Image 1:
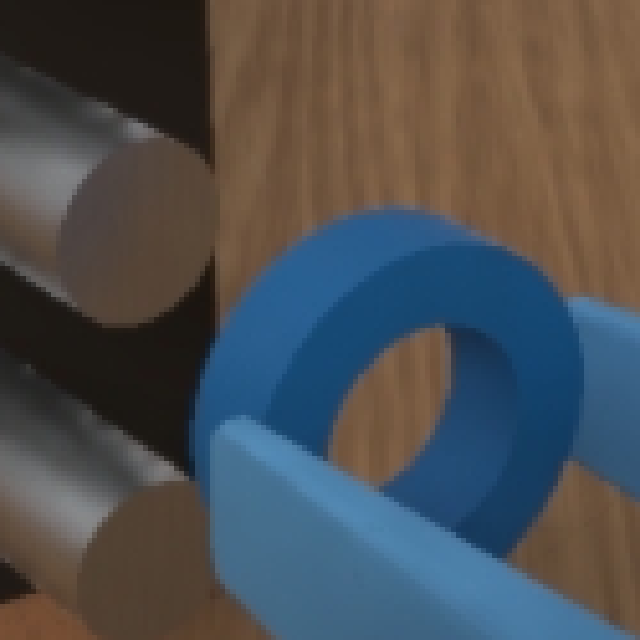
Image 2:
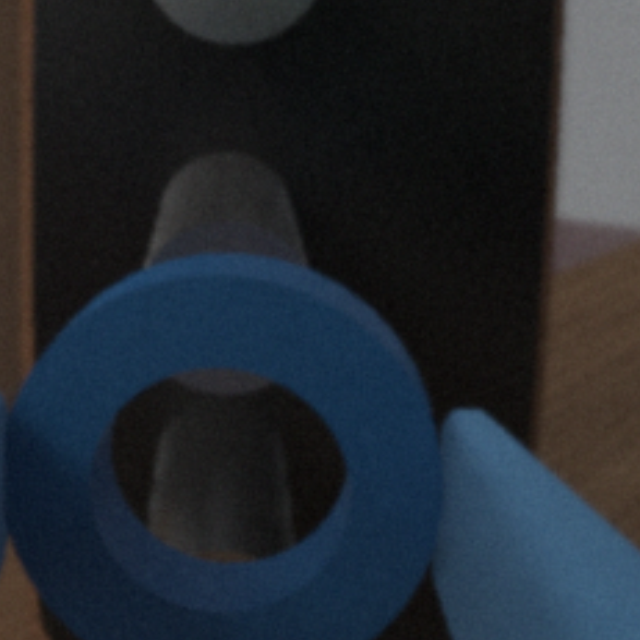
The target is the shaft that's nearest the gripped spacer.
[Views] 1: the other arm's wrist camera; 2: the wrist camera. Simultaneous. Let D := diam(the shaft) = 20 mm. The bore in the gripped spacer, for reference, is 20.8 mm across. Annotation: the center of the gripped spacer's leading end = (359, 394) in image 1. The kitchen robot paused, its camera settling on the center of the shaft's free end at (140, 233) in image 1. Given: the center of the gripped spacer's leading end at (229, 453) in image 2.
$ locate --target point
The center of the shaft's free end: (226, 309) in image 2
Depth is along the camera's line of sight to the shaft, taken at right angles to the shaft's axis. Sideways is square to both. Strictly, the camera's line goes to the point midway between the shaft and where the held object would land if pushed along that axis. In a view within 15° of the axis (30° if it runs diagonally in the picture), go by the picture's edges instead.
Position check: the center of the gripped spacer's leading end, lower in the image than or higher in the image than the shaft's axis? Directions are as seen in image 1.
lower

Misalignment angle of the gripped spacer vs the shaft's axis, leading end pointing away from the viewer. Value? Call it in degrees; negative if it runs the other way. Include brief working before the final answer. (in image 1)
Leading end at (359, 394)
10 mm back along its center line: (423, 435)
If it were straight, that would be at (430, 436)
The difference has a component of 6.7 px toward the viewer
At about 7.49 px/mm, that's 6.7 / 7.49 = 0.9 mm
Its back end leans asin(0.9 / 10) = 5° that way, so its leading end points away from the viewer
Answer: 5

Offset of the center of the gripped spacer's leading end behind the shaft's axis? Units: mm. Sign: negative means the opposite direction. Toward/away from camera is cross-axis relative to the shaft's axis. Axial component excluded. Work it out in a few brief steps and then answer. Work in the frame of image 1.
Image 1: leading end at (359, 394), shaft at (140, 233)
Image 2: leading end at (229, 453), shaft at (226, 309)
Let g be the gap along the axis, d the offset away from image 1's camera, and s the offset downward in image 1
s ≈ 3.0 mm
In image 1 it looks 24.5 mm out along the axis: 0.64 g + 0.77 d - 0.01 s = 24.5
In image 2 it looks 0.1 mm across the axis (right is positive): 0.75 d - 0.66 s = 0.1
Solving: g = 35.0 mm, d = 2.8 mm
Answer: 2.8
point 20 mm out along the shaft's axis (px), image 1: (259, 299)
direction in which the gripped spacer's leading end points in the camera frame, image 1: [-0.40, -0.30, 0.86]
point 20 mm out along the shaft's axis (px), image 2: (226, 360)
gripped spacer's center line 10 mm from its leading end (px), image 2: (219, 492)
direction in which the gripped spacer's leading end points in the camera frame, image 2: [0.08, -0.07, 0.99]
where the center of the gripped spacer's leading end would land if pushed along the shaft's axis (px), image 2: (228, 344)
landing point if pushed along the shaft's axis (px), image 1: (144, 269)
